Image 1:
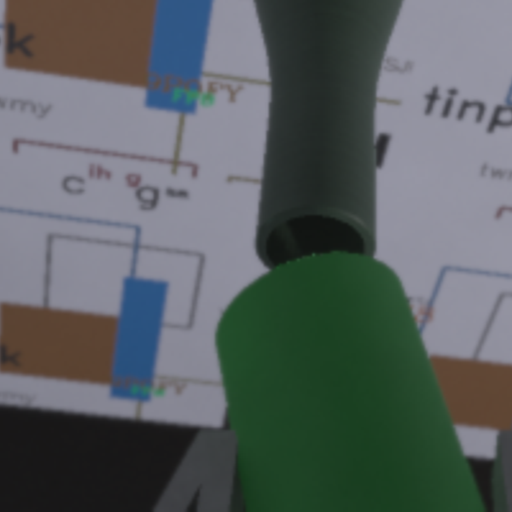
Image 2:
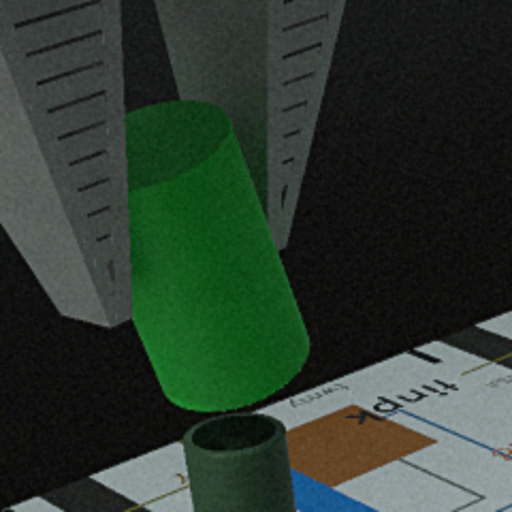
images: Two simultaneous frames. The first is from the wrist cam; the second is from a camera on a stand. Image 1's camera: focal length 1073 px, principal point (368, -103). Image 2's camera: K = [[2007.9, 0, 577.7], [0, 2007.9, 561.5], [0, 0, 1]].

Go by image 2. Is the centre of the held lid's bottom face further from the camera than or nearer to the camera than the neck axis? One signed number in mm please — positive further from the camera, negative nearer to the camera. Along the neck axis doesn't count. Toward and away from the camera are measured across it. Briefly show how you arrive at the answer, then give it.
Image 2: leading end at (236, 364), neck at (233, 433)
Image 1: leading end at (311, 317), neck at (315, 248)
Let g be the gap along the axis, d the offset away from image 2's camera, and s the offset to the right in image 2
s ≈ 1.5 mm
In image 2 it looks 8.3 mm out along the axis: 0.91 g + 0.41 d = 8.3
In image 1 it looks -0.1 mm across the axis (right is positive): -0.64 d - 0.77 s = -0.1
Solving: g = 9.9 mm, d = -1.6 mm
Final answer: -1.6
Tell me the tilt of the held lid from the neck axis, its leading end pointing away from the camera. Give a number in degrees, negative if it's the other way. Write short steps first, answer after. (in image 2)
If it were straight, the held lid would be seen about 68° from end-on
It's seen about 57° from end-on
Its back end leans 68 - 57 = 11° nearer to the camera, so its leading end points further from the camera
Final answer: 11
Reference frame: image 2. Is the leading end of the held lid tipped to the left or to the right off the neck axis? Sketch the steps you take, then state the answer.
Leading end at (236, 364)
30 mm back along its center line: (152, 153)
If it were straight, that would be at (201, 123)
The difference has a component of 52.6 px to the left
At about 8.93 px/mm, that's 52.6 / 8.93 = 5.9 mm
Its back end leans asin(5.9 / 30) = 11° that way, so its leading end points to the right
Final answer: right
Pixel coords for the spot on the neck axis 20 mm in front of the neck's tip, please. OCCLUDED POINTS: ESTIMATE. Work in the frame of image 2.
(211, 282)
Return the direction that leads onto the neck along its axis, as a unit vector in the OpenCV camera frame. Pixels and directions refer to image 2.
[0.05, 0.87, 0.48]
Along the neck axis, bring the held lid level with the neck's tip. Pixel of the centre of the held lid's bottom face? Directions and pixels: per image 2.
(246, 437)
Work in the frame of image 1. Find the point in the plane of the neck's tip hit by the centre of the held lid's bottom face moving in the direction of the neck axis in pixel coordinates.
(315, 234)
